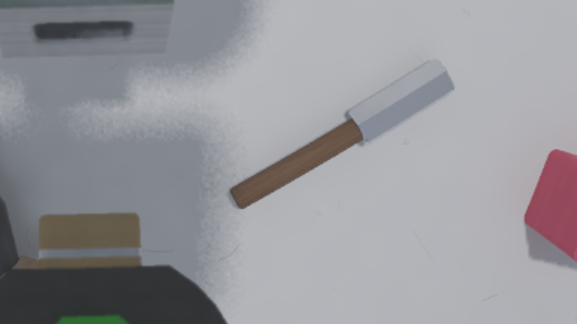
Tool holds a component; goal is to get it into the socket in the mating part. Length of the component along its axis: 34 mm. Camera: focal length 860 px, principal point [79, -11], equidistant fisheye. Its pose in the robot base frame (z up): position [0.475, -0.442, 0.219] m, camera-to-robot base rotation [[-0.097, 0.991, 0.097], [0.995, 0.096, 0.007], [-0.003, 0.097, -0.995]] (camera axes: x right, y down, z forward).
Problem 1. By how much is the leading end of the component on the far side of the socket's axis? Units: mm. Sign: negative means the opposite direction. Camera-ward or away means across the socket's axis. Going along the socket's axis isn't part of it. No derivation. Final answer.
2.2

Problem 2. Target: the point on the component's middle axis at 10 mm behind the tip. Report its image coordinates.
[90, 286]

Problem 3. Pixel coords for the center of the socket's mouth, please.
[83, 32]

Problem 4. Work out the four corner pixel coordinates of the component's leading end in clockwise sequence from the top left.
[40, 214], [137, 212], [134, 219], [42, 221]

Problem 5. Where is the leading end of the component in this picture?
[88, 217]

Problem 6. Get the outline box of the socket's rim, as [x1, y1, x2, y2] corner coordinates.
[32, 21, 133, 43]

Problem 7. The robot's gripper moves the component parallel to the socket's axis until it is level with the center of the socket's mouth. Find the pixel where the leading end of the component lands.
[83, 38]

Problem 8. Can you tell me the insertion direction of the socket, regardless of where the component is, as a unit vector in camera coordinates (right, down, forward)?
[-0.02, -0.89, 0.46]

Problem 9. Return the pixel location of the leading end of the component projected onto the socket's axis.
[88, 213]

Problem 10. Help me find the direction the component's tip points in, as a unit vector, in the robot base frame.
[-0.86, -0.11, -0.51]

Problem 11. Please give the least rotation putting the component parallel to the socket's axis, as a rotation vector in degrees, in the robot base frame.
[0, -3, 0]

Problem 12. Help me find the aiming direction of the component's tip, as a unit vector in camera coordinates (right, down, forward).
[-0.02, -0.91, 0.42]

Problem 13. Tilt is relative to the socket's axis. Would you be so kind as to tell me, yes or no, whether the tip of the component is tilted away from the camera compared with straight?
No

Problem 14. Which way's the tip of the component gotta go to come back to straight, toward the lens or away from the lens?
Away

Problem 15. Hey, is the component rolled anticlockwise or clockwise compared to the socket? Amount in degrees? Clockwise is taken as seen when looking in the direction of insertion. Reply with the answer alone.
1° clockwise
